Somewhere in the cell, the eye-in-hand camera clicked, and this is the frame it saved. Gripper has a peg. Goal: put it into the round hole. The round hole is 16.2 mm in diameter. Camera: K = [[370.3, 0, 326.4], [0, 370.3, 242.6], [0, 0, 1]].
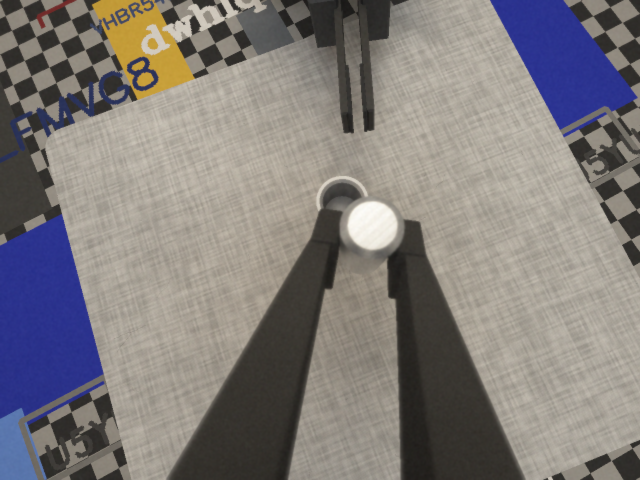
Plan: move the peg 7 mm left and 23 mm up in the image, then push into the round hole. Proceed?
Yes. It's already straight, so go ahead.
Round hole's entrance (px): (342, 200)
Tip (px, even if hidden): (361, 253)
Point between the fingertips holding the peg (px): (366, 237)
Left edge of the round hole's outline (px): (322, 201)
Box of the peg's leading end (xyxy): [345, 237, 377, 269]
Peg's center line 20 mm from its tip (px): (365, 244)
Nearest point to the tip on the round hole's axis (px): (342, 192)
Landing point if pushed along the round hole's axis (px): (360, 257)
